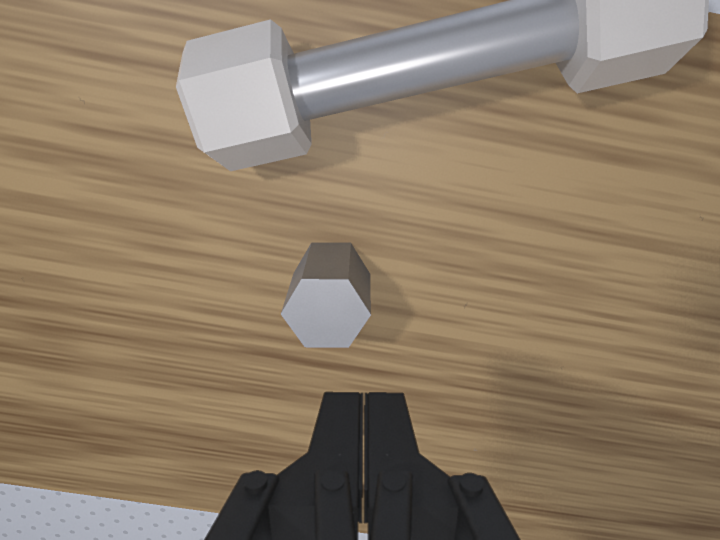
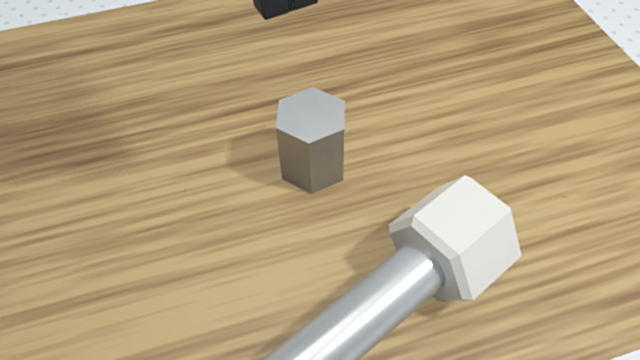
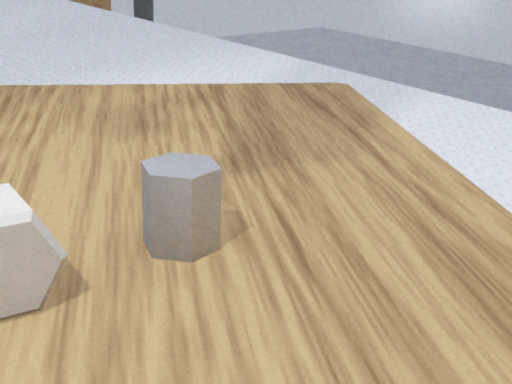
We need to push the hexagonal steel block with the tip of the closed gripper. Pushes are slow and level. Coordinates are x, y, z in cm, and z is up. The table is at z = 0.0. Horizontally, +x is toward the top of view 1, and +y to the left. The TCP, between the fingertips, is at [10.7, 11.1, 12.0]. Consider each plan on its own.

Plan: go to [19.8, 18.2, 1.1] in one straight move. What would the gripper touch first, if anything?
The dumbbell

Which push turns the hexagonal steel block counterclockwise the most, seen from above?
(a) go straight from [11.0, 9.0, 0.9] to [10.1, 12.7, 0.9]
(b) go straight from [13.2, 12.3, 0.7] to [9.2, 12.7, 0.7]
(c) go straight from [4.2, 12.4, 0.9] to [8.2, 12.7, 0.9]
(a)

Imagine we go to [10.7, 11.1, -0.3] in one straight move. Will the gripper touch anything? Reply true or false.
true
